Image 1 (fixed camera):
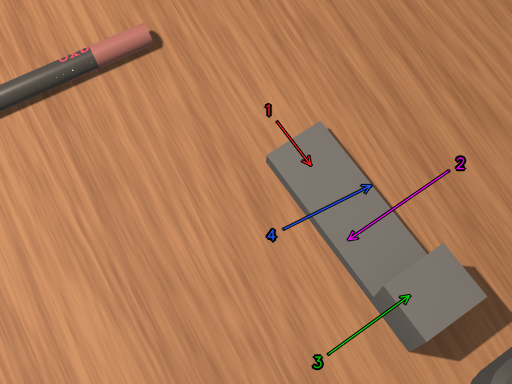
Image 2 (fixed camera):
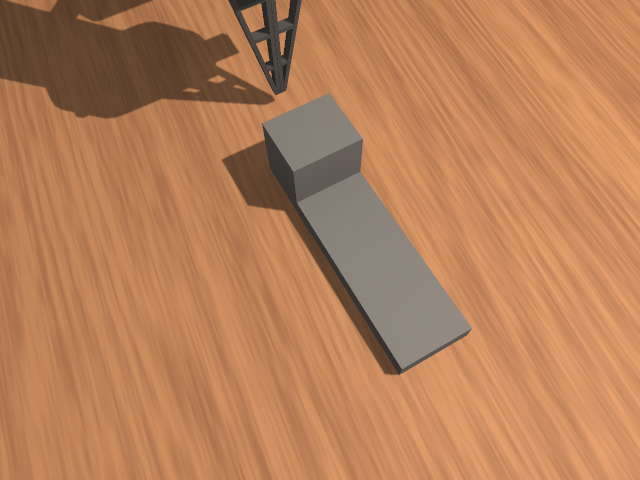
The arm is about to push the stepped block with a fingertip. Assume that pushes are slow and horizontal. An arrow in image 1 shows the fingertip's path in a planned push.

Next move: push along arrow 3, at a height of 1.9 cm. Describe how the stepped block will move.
It slides, and turns counterclockwise by about 15° (seen from above).
